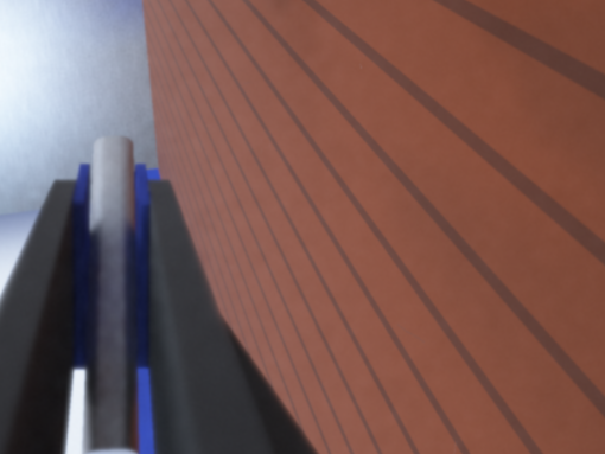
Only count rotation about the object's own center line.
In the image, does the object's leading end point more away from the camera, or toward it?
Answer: Away
